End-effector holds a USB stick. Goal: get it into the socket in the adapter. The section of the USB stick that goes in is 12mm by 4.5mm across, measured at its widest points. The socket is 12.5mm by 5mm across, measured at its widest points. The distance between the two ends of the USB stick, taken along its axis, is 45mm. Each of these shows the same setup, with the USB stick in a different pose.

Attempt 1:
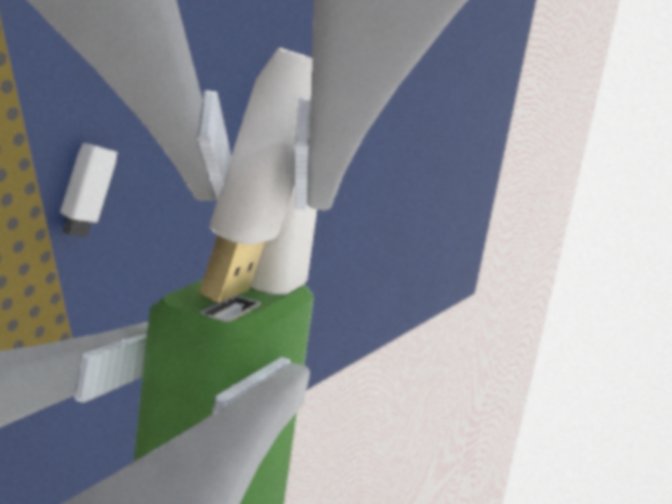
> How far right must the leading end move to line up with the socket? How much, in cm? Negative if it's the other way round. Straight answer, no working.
0.17
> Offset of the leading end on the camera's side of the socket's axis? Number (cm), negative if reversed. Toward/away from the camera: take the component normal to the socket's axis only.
-0.10
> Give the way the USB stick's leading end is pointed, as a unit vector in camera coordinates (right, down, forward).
[-0.31, 0.93, 0.18]

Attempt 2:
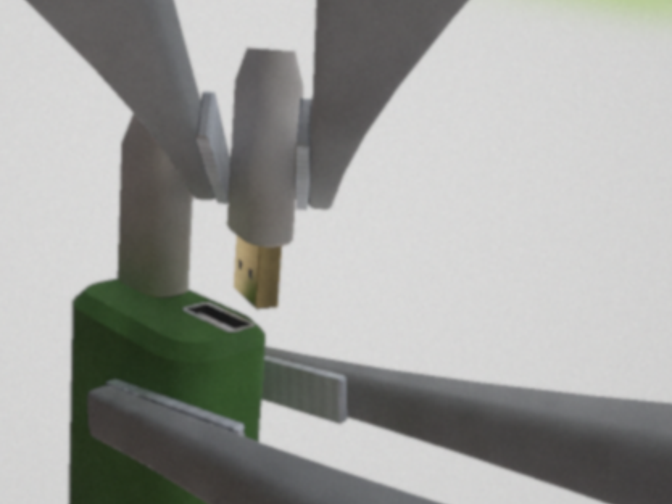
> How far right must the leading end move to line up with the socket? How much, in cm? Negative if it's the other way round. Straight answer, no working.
-0.64
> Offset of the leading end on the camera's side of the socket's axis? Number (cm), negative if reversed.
-0.60
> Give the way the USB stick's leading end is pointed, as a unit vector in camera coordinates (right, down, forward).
[-0.06, 0.98, 0.17]

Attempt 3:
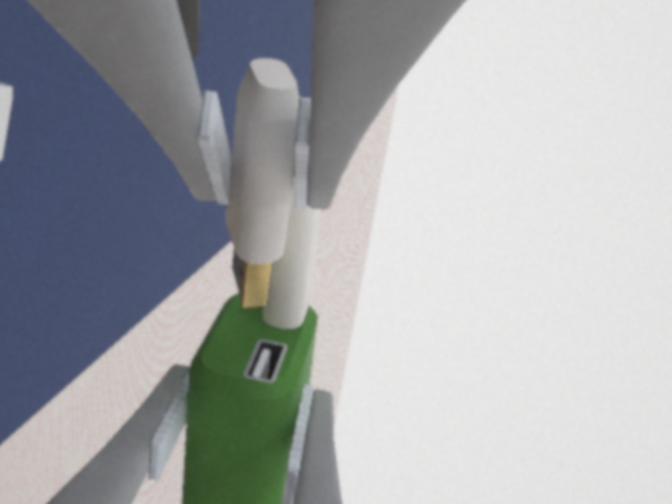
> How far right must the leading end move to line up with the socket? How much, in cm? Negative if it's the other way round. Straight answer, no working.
0.49
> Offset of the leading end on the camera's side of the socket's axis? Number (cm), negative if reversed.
-0.11
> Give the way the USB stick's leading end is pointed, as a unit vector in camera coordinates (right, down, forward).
[-0.10, 0.85, 0.52]

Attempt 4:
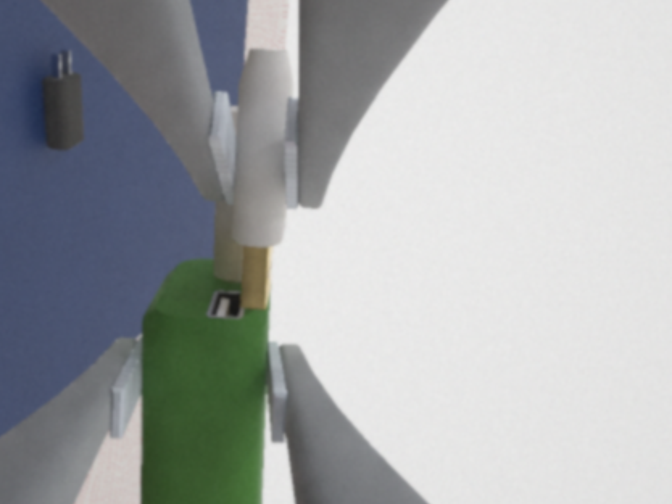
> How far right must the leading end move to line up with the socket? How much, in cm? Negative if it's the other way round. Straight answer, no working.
-0.51
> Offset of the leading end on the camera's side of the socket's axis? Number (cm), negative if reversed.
-0.31
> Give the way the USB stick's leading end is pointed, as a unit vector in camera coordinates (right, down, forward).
[-0.05, 0.98, 0.17]

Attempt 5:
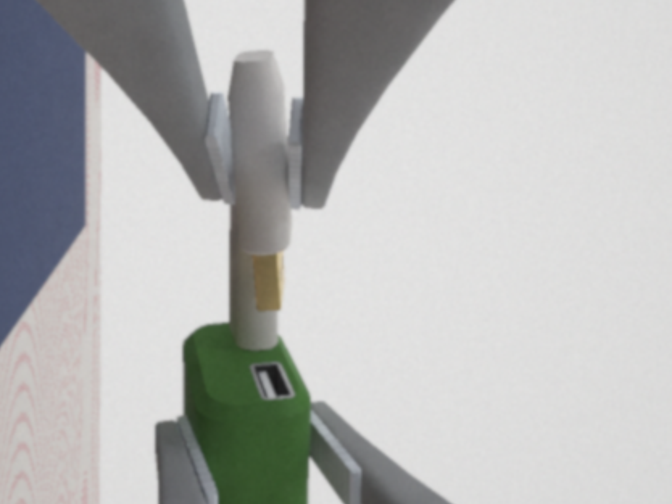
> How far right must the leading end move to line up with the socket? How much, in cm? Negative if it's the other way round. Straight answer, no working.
0.03
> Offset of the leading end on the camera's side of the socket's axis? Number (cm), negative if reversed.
-0.15
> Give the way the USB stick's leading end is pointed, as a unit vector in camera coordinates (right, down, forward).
[0.07, 0.95, 0.30]

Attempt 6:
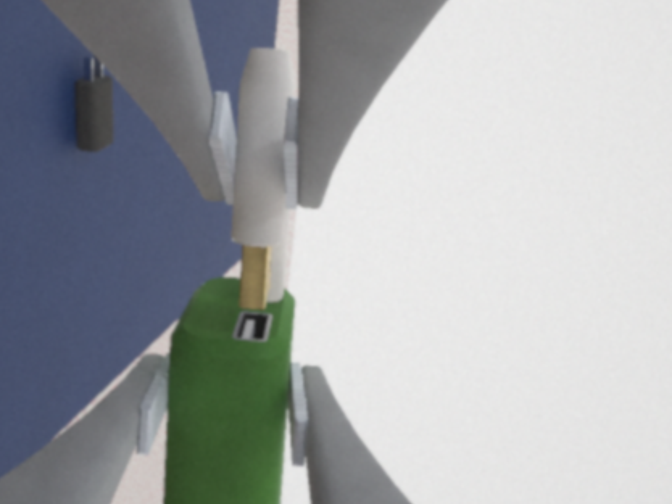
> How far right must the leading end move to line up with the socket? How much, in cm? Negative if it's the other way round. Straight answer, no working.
0.00
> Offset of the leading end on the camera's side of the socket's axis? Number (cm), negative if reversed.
0.00
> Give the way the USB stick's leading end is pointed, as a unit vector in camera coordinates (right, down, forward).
[-0.06, 0.98, 0.17]

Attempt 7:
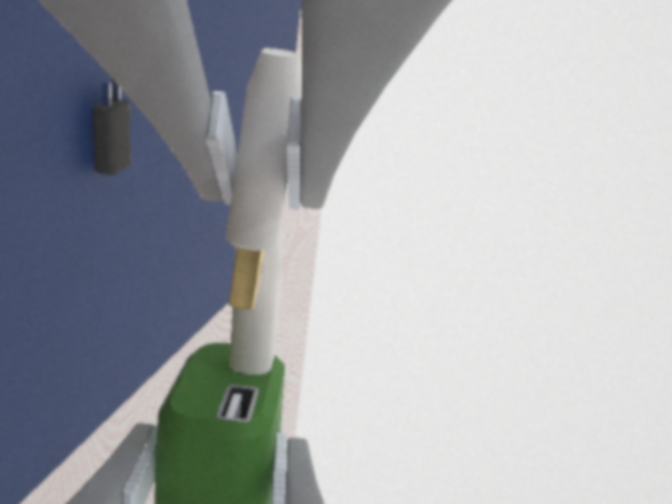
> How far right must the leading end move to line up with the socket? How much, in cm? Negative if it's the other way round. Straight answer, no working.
0.01
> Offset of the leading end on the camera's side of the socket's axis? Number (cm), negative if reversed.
0.00
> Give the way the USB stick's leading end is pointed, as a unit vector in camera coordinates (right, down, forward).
[-0.15, 0.96, 0.24]

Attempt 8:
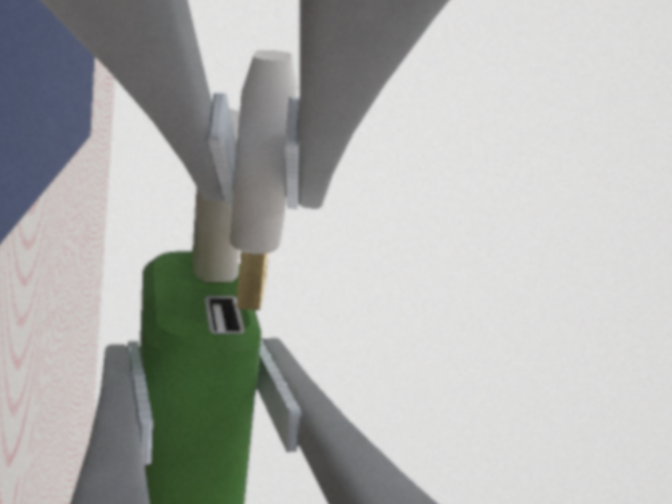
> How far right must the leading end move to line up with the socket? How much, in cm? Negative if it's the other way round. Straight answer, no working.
-0.49
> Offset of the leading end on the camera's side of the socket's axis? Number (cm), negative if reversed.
-0.08
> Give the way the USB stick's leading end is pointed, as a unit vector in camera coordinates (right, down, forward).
[-0.09, 0.95, 0.30]
